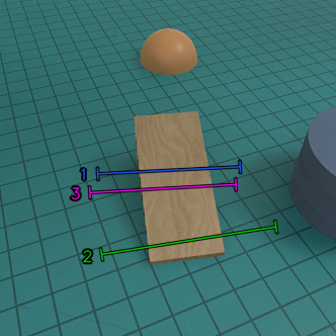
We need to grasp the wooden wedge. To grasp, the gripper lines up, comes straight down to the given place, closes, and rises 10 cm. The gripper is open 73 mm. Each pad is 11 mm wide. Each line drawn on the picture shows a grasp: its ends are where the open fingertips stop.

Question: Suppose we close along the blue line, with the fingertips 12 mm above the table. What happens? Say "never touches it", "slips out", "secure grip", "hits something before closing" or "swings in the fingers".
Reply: secure grip
